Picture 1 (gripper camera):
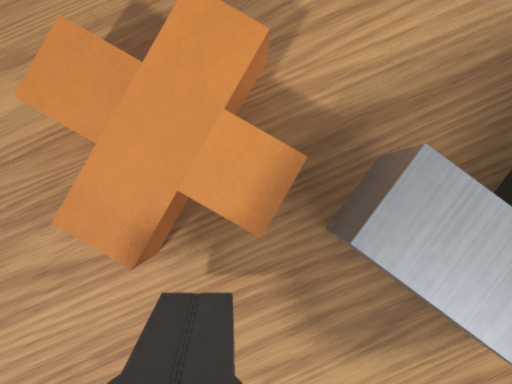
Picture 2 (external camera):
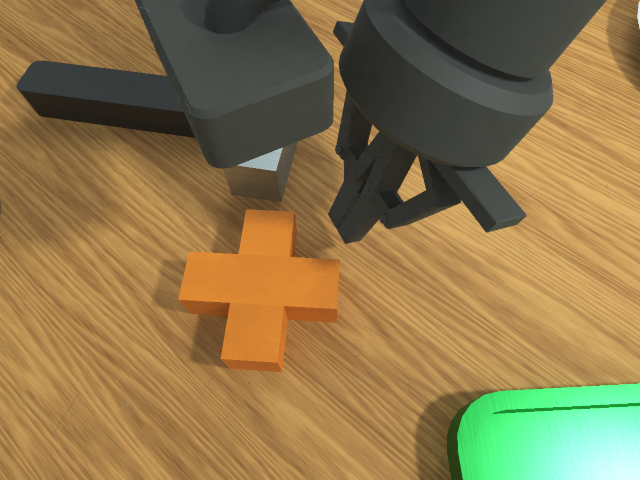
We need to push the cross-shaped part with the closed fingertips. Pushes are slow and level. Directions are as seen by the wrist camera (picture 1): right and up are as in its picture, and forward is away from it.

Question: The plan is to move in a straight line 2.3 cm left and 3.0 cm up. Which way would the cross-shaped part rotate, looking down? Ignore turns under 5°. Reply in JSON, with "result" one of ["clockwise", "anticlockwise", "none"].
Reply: {"result": "clockwise"}

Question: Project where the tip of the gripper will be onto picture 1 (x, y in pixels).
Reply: (117, 199)

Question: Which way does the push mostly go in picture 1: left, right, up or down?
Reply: up

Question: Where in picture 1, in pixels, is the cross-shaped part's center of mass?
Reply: (170, 133)

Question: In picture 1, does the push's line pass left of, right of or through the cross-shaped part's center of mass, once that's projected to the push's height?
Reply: Left of it
